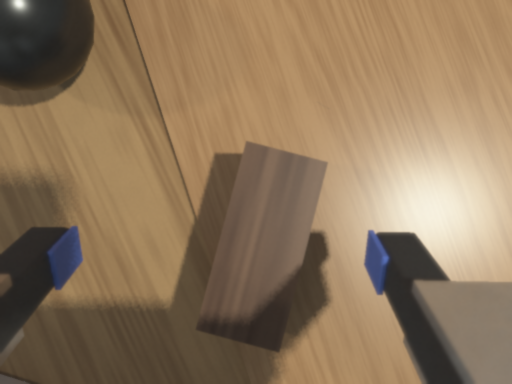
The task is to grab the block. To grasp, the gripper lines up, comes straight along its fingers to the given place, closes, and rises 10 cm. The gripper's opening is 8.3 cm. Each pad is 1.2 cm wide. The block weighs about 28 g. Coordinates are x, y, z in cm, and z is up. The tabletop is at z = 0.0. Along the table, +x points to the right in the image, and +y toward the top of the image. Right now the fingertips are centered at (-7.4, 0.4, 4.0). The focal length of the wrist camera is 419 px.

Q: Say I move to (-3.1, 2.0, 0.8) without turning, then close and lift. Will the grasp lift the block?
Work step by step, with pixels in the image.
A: Open fingertips: (234, 192) and (459, 195)
Their height above the table: 0.8 cm
Way in: a finger hits the block at (226, 235).
Answer: No.
